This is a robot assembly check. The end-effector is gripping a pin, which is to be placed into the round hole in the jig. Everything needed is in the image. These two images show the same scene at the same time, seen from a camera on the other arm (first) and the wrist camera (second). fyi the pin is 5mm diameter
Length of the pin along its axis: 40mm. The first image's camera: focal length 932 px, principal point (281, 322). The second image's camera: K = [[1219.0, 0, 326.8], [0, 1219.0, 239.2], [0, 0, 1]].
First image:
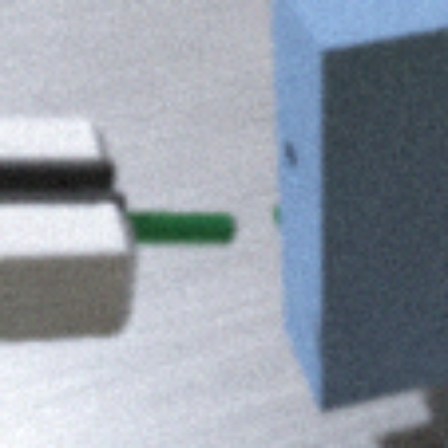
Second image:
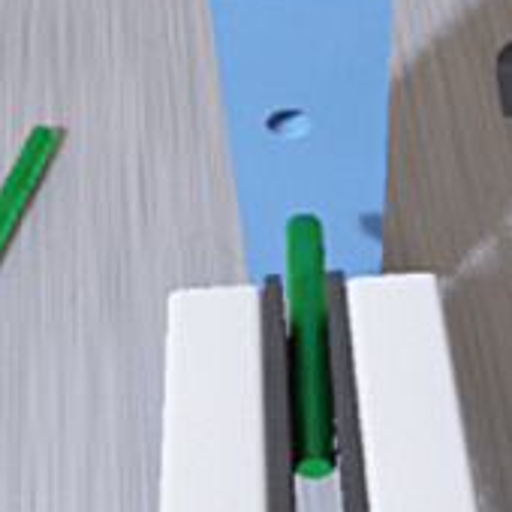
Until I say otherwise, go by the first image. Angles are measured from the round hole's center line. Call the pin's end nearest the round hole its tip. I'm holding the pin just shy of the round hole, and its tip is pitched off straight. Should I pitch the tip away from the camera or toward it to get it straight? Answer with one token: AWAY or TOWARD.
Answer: TOWARD

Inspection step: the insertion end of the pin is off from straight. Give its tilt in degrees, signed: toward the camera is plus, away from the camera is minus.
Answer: -9°

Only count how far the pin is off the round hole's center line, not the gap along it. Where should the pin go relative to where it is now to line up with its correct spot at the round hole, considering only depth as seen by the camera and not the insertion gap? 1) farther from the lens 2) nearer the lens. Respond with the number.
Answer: 2

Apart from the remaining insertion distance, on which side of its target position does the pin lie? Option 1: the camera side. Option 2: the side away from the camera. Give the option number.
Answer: 2

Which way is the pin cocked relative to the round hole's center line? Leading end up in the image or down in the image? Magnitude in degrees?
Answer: Down, 12 degrees
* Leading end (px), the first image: (233, 229)
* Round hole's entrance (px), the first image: (292, 162)
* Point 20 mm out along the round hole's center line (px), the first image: (154, 190)
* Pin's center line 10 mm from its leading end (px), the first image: (166, 228)
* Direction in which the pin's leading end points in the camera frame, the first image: [0.93, -0.03, 0.36]
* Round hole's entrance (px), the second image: (288, 123)
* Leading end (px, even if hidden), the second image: (304, 223)
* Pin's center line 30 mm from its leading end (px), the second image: (311, 399)
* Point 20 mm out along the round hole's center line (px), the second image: (296, 255)
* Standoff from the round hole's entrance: 9.6 mm
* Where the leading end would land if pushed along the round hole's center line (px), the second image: (300, 164)
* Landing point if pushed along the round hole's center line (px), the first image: (295, 215)
